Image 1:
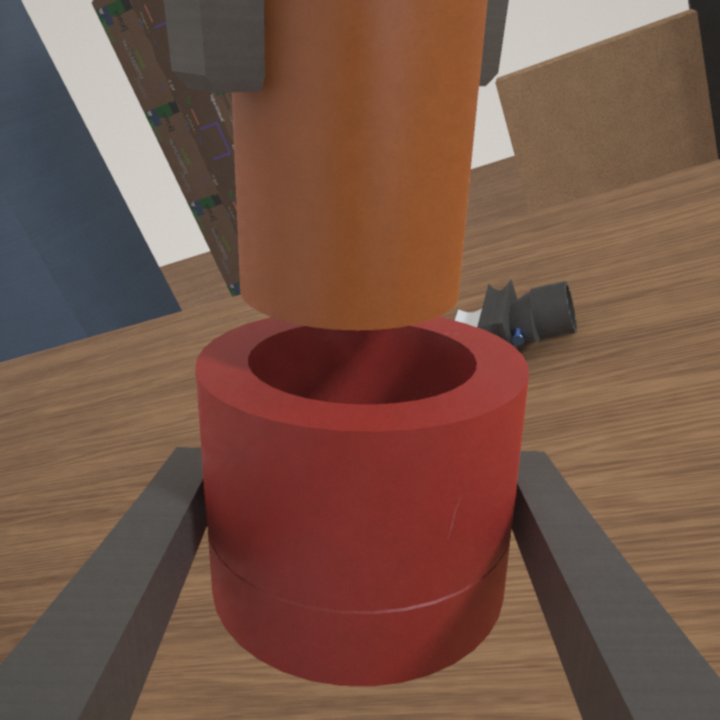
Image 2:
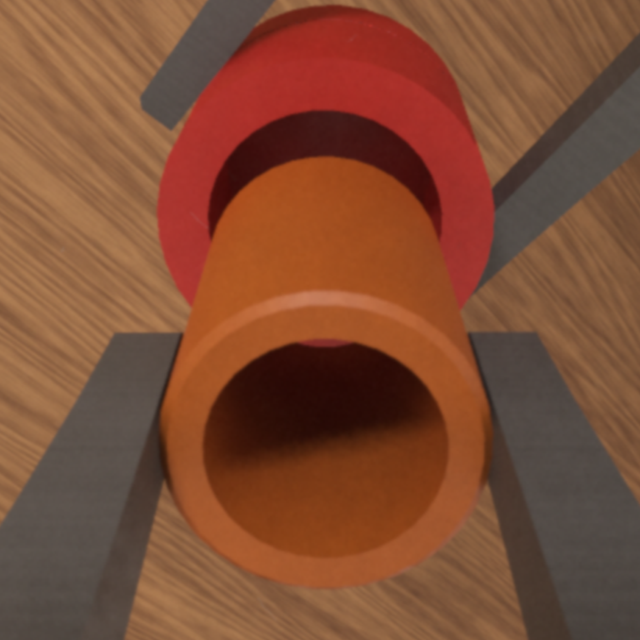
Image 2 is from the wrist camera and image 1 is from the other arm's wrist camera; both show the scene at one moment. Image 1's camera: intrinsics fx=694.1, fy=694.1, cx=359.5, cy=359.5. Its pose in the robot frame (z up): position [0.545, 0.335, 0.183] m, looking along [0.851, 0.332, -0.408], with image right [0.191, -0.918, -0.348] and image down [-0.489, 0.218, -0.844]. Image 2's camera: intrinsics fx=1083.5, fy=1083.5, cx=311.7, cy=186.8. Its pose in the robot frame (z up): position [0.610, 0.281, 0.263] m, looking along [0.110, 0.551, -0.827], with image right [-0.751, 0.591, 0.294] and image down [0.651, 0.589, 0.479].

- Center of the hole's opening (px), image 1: [362, 356]
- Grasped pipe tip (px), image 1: [349, 288]
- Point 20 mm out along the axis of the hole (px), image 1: [365, 212]
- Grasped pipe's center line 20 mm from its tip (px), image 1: [353, 137]
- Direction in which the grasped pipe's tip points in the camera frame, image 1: [-0.03, 0.90, 0.43]
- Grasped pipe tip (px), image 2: [324, 269]
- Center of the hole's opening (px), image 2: [324, 222]
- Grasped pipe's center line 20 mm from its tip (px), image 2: [325, 333]
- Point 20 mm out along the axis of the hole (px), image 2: [319, 286]
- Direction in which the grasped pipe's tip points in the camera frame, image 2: [0.01, -0.28, 0.96]
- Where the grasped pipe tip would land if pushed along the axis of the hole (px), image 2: [326, 240]
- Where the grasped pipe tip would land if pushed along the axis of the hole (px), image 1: [349, 351]
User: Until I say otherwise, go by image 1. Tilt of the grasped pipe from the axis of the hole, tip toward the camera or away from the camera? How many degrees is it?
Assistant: 4° away
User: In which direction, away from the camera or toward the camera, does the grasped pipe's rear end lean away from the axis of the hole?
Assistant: Toward
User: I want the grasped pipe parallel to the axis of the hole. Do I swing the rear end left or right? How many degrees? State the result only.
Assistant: 1° left
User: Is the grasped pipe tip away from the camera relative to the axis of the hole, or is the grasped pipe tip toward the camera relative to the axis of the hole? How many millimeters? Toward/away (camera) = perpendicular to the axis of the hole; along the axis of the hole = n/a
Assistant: 2 mm away
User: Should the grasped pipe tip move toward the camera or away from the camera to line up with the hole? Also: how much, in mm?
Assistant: 2 mm toward
